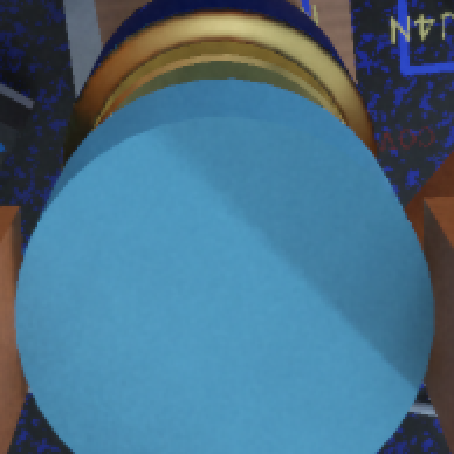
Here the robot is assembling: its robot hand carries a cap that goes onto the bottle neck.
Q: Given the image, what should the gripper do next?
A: It's lined up and straight, so slide it straight on.
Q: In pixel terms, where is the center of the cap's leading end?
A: [221, 257]
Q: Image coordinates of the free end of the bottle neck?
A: [220, 195]
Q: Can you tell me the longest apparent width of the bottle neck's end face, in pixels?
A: 273
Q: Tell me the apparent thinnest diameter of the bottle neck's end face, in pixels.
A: 262
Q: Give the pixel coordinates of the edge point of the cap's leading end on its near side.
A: [217, 78]
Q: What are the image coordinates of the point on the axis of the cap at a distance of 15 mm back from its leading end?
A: [222, 294]
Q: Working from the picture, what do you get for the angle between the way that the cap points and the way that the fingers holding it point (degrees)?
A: 0.1
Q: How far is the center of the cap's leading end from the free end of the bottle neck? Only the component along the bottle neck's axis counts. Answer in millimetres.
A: 32.2 mm
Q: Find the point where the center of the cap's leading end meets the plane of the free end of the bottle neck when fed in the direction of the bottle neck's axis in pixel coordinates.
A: [220, 194]
